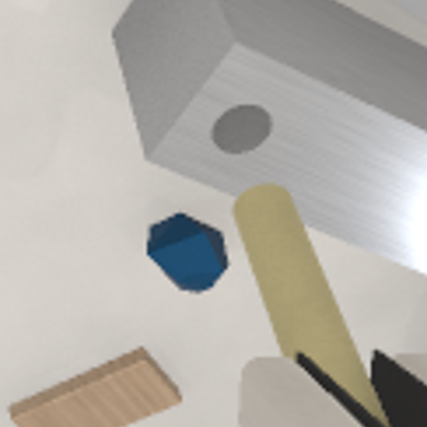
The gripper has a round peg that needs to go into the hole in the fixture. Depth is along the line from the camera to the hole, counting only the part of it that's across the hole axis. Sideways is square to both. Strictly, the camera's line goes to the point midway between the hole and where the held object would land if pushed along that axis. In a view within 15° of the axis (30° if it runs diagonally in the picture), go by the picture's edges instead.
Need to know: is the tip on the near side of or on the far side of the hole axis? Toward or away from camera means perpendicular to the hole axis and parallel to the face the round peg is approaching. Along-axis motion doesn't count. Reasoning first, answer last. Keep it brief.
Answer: Tip at [262, 206], hole at [241, 129]
Gap along the axis ≈ 10.8 mm
Pushed straight in, it lands at [246, 166]
Its miss has a component of 35.9 px to the far side
Scale that way ≈ 4.54 px/mm
Offset = 35.9 / 4.54 = 7.9 mm
Final answer: Far side

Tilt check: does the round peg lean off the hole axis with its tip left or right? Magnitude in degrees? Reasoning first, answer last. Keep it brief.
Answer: Tip at [262, 206]
30 mm back along its center line: [314, 342]
If it were straight, that would be at [315, 343]
The difference has a component of 0.6 px left
At about 7.43 px/mm, that's 0.6 / 7.43 = 0.1 mm
Its back end leans asin(0.1 / 30) = 0° that way
Final answer: 0°

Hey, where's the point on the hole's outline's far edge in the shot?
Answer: [250, 150]

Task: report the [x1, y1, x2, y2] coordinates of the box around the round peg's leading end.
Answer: [232, 183, 291, 228]

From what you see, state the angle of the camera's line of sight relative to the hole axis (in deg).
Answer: 39°

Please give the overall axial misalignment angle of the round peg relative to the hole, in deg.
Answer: 0°
